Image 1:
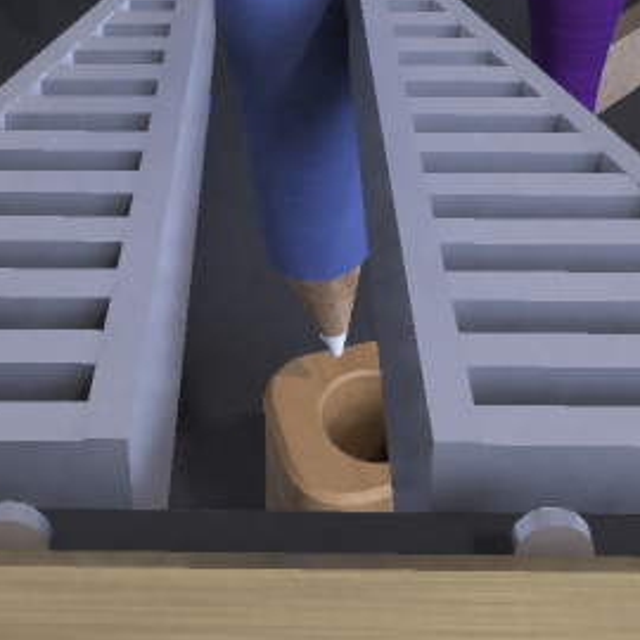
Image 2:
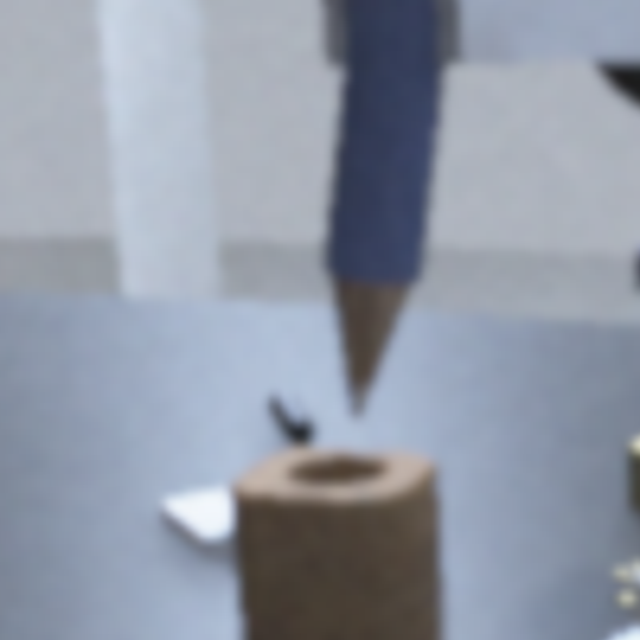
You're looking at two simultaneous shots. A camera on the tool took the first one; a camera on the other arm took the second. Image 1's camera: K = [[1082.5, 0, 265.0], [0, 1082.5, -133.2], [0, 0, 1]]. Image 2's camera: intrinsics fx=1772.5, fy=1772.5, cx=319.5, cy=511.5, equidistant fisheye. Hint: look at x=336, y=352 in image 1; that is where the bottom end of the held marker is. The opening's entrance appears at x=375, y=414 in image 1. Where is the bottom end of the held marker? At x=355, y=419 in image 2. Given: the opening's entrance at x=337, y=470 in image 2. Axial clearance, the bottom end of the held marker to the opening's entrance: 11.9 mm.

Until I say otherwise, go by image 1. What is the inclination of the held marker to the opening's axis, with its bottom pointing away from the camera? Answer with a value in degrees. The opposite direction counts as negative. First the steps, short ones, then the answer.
If it were straight, the held marker would be seen about 46° from end-on
It's seen about 40° from end-on
Its top leans 46 - 40 = 6° toward the camera, so its bottom points away from the camera
=> 6
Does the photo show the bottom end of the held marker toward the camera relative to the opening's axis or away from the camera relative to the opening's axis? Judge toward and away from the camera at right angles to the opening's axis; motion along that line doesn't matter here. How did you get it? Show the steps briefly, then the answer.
Image 1: bottom at x=336, y=352, opening at x=375, y=414
Image 2: bottom at x=355, y=419, opening at x=337, y=470
Let g be the gap along the axis, d the offset away from image 1's camera, and s the offset to the right in image 1
s ≈ -7.2 mm
In image 1 it looks 9.4 mm out along the axis: 0.68 g + 0.73 d + 0.02 s = 9.4
In image 2 it looks 9.5 mm out along the axis: 0.96 g - 0.21 d + 0.19 s = 9.5
Solving: g = 11.8 mm, d = 2.1 mm
=> Away
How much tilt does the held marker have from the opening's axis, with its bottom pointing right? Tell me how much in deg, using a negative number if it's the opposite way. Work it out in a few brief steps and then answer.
Bottom at x=336, y=352
50 mm back along its center line: x=302, y=136
If it were straight, that would be at x=340, y=114
The difference has a component of 36.4 px left
At about 6.16 px/mm, that's 36.4 / 6.16 = 5.9 mm
Its top leans asin(5.9 / 50) = 7° that way, so its bottom points right
=> 7
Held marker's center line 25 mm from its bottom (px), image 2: x=370, y=290
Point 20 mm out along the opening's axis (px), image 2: x=331, y=371
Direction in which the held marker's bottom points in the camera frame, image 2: [-0.10, 0.95, 0.30]
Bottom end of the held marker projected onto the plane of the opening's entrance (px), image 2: x=359, y=478
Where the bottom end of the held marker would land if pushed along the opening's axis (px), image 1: x=335, y=402
